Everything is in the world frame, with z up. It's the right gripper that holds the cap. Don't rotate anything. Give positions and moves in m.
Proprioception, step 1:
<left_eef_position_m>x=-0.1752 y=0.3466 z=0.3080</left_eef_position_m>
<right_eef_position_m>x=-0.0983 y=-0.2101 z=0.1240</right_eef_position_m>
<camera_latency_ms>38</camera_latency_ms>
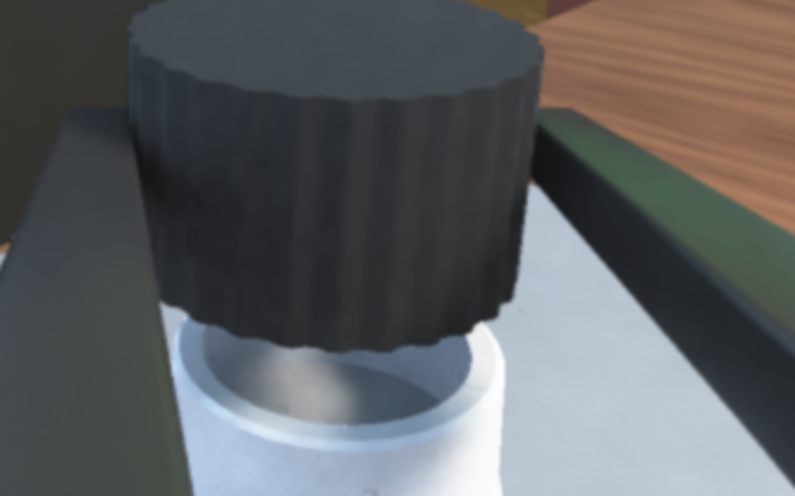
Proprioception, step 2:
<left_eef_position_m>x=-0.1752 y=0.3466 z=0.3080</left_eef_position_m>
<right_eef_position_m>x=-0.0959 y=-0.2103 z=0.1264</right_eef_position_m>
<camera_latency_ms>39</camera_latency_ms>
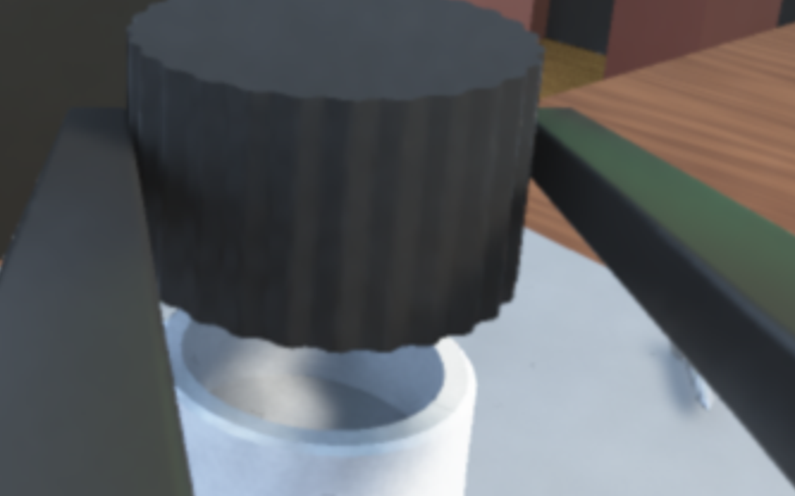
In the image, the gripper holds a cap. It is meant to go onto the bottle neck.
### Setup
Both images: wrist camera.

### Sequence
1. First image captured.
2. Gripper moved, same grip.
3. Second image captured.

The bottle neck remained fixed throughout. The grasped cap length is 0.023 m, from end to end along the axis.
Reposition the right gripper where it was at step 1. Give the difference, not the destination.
x=-0.0024 y=0.0002 z=-0.0024

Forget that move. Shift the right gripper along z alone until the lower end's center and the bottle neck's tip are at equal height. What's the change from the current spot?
x=0.0000 y=0.0000 z=-0.0112

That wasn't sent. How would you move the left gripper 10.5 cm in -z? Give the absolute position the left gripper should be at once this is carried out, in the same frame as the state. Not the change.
x=-0.1752 y=0.3466 z=0.2030
